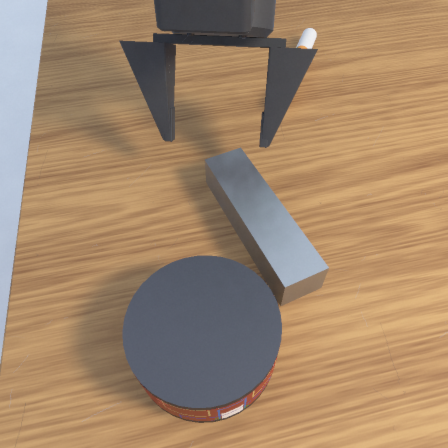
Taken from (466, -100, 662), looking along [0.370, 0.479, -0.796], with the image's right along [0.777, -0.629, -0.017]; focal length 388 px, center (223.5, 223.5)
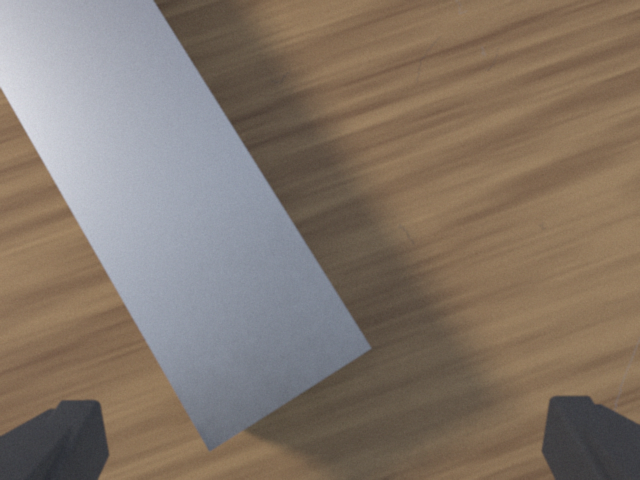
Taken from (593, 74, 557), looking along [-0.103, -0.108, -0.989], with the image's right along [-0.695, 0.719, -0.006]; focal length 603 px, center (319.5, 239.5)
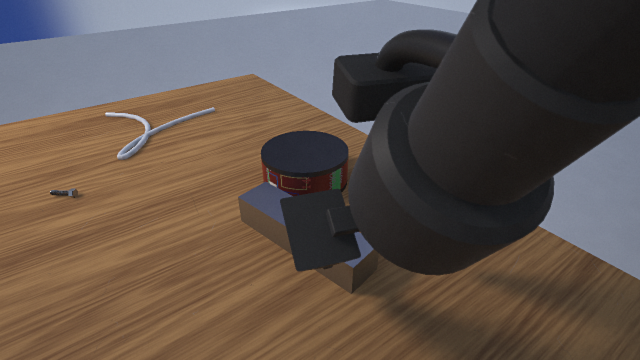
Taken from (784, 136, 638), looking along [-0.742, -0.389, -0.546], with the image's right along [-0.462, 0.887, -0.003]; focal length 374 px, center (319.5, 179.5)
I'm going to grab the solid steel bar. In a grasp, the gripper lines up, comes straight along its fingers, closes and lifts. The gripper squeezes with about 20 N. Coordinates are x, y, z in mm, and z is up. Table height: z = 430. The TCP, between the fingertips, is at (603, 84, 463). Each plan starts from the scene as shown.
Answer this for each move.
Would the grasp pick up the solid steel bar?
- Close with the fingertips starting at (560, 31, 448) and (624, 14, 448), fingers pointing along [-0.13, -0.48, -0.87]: Yes.
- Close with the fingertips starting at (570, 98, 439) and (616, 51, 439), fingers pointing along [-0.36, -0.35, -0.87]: No.
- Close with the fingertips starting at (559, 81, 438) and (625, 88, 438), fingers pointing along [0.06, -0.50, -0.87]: No.
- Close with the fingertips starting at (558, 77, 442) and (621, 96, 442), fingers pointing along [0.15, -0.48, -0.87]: No.
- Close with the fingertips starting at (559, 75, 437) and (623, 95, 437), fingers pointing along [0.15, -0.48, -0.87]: No.
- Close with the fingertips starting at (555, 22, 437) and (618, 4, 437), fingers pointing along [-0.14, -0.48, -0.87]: Yes.
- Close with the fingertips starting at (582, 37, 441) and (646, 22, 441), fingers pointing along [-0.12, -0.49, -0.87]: No.
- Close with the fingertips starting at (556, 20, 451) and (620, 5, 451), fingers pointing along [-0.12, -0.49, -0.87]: Yes.
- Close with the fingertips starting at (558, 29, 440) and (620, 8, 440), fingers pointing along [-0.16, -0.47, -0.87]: Yes.
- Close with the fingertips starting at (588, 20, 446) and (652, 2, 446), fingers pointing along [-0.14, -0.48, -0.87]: No.
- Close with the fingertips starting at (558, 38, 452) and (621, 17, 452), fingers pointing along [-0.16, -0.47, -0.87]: Yes.
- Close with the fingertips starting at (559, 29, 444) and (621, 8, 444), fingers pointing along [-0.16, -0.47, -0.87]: Yes.
